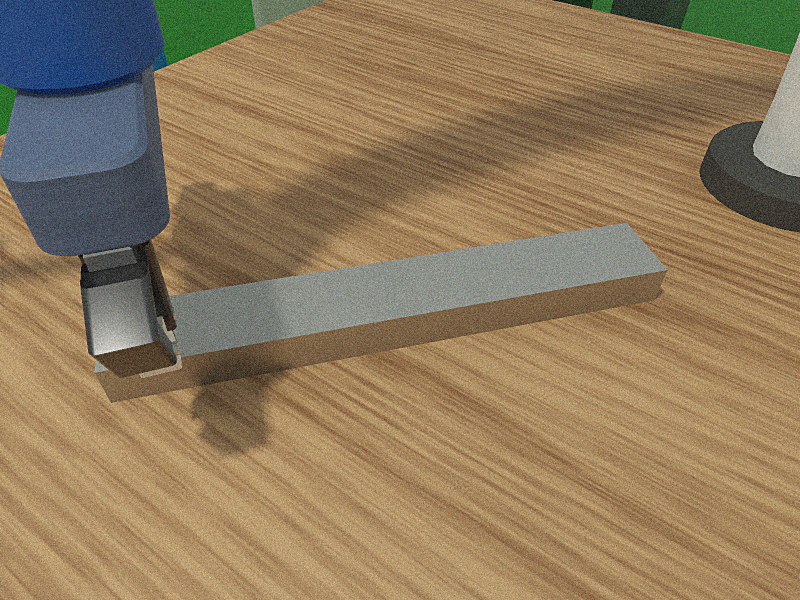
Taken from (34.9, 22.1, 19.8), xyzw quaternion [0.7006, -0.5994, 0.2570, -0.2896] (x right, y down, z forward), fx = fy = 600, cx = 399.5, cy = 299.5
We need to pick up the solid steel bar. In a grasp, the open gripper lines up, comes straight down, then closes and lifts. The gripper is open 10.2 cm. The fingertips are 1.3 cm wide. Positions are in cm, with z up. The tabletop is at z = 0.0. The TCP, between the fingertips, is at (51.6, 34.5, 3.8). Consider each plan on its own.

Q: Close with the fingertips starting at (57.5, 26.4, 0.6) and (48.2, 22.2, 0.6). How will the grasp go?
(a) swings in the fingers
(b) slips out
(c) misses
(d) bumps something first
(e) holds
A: e

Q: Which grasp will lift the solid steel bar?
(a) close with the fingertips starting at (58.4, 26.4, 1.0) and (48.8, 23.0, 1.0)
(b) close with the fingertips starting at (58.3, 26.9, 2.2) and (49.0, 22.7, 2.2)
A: (a)

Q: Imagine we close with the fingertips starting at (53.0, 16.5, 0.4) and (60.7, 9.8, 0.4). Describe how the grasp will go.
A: It slips out as the fingers close.

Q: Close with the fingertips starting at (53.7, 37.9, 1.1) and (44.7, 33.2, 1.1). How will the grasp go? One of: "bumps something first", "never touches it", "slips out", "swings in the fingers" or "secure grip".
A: swings in the fingers

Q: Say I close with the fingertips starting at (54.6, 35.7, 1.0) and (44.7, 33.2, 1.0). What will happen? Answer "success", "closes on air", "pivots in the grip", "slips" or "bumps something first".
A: pivots in the grip
